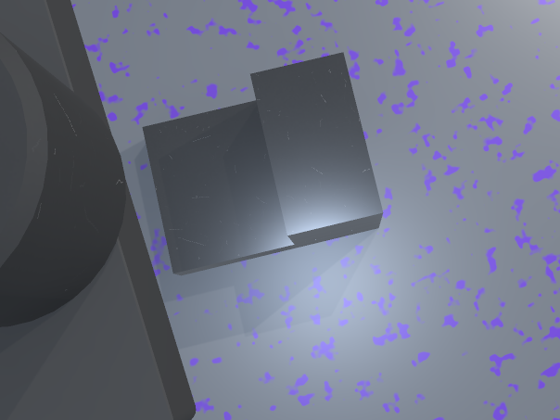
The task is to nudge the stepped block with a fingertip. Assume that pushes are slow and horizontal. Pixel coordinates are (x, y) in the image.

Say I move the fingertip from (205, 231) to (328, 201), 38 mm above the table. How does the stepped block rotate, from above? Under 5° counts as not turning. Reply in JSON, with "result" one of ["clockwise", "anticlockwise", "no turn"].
{"result": "anticlockwise"}
